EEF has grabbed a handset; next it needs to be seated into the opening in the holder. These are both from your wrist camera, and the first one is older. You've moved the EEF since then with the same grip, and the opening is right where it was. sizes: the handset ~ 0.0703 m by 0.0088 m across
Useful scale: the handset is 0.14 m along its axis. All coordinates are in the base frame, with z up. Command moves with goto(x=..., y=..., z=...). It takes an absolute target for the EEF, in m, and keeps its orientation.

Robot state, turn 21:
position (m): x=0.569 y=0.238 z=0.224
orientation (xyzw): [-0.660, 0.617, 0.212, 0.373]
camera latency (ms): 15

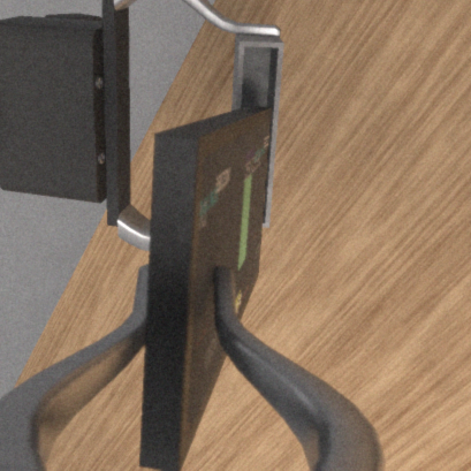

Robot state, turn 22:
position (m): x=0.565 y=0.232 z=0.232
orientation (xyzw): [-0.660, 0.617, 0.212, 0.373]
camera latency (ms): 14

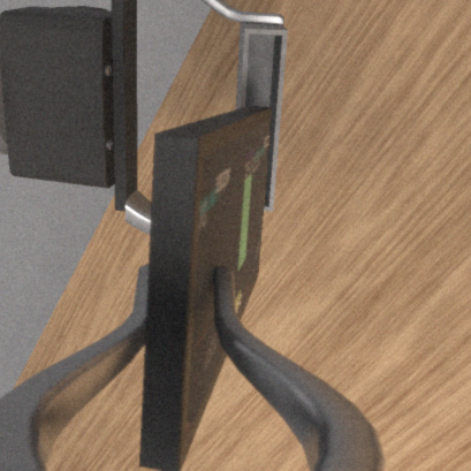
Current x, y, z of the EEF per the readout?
x=0.565 y=0.232 z=0.232
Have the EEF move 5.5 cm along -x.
goto(x=0.510, y=0.232, z=0.232)
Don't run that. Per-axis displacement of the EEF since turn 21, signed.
x=-0.004 y=-0.006 z=0.008
